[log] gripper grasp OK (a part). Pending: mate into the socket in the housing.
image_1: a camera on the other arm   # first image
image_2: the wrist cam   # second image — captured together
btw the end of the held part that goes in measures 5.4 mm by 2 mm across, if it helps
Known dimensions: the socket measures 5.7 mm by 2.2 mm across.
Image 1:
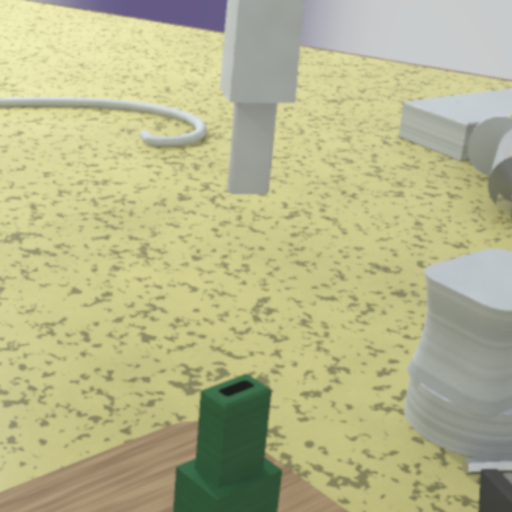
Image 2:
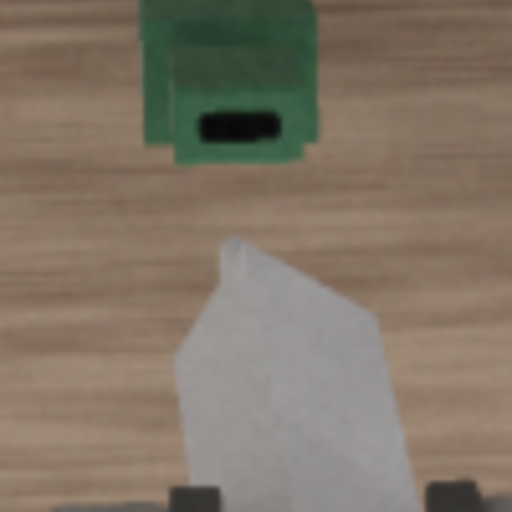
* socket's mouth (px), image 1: [236, 388]
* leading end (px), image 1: [247, 191]
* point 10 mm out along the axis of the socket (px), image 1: [242, 326]
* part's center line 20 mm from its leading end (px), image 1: [261, 39]
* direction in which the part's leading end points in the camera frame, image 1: [-0.03, 0.91, 0.41]
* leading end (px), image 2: [261, 269]
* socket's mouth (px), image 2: [239, 126]
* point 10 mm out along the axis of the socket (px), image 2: [246, 162]
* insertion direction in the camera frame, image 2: [-0.03, -0.14, 0.99]
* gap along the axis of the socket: 30 mm
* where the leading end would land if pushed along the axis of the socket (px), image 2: [238, 145]
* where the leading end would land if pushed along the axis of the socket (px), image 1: [230, 383]
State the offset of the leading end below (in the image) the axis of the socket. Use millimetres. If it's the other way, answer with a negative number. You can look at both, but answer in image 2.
1
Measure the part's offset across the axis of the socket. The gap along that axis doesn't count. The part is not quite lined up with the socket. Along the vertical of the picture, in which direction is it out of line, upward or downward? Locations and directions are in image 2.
Downward
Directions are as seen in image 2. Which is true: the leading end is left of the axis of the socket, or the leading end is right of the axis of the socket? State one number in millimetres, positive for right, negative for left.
0
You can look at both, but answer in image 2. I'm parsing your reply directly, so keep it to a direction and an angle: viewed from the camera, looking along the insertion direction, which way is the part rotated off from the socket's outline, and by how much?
clockwise 32°
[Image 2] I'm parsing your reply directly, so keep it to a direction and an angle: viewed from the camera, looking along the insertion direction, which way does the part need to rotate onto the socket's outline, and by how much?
counterclockwise 32°
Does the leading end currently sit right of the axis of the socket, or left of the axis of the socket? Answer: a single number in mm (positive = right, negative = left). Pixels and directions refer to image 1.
-1
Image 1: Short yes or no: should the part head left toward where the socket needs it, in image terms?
No
